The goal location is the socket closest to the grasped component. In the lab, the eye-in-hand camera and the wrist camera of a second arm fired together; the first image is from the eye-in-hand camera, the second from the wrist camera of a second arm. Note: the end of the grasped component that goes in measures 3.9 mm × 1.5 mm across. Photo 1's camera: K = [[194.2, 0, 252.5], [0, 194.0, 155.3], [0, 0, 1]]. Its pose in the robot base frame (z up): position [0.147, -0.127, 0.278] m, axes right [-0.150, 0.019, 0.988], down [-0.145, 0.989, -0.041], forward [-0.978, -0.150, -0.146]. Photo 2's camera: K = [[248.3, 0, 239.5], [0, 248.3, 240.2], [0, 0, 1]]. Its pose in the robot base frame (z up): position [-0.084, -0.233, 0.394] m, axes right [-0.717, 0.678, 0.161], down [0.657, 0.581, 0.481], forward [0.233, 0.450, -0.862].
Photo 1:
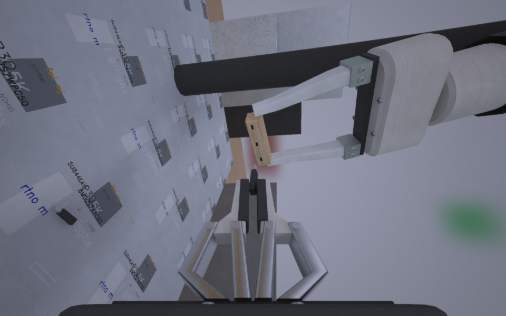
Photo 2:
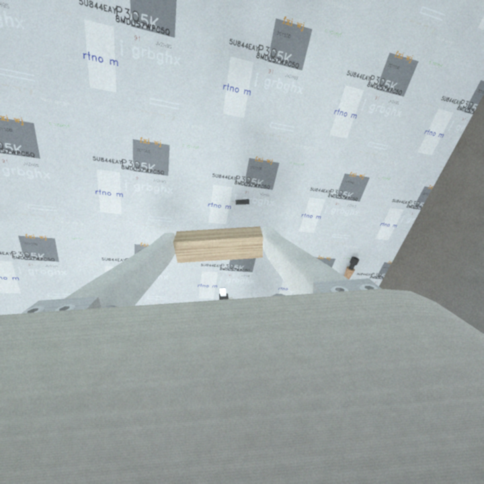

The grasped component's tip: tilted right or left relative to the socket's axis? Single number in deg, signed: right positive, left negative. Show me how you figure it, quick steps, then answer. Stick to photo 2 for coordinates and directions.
Tip at (222, 287)
10 mm back along its center line: (223, 298)
If it were straight, that would be at (223, 298)
The difference has a component of 0.3 px right
At about 1.38 px/mm, that's 0.3 / 1.38 = 0.2 mm
Its rear end leans asin(0.2 / 10) = 1° that way, so its tip points left
Final answer: -1
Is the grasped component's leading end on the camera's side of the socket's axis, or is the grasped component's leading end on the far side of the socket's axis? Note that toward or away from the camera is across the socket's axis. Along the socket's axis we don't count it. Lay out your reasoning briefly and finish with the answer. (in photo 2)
Photo 2: tip at (222, 287), socket at (217, 254)
Photo 1: tip at (255, 165), socket at (256, 144)
Let g be the gap along the axis, d the offset away from photo 2's camera, and s the offset to the right in photo 2
s ≈ 0.8 mm
In photo 2 it looks 24.1 mm out along the axis: 0.82 g - 0.57 d = 24.1
In photo 1 it looks 1.8 mm across the axis (right is positive): -0.96 d + 0.29 s = 1.8
Solving: g = 28.3 mm, d = -1.6 mm
Final answer: Camera's side
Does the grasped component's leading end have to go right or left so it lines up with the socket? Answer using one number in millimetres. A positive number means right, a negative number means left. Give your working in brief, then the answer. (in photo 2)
Tip at (222, 287), socket at (217, 254)
Gap along the axis ≈ 28.2 mm
Pushed straight in, it lands at (219, 255)
Its miss has a component of 1.3 px right
Scale that way ≈ 1.54 px/mm
Offset = 1.3 / 1.54 = 0.8 mm
Final answer: -0.8
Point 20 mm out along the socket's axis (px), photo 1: (254, 158)
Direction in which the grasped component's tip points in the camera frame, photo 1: [0.08, -0.67, 0.74]
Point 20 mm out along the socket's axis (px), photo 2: (220, 277)
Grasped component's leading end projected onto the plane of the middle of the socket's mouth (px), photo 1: (258, 144)
